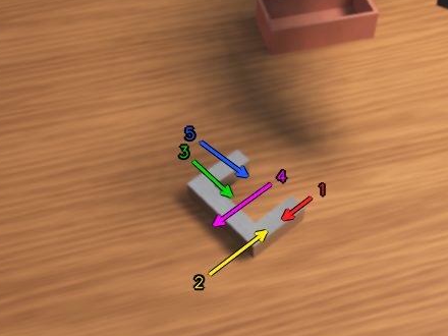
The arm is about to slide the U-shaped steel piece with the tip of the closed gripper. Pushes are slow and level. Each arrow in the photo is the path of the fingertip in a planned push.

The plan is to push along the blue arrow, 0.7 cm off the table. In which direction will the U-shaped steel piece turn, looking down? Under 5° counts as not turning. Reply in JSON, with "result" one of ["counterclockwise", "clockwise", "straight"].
{"result": "clockwise"}
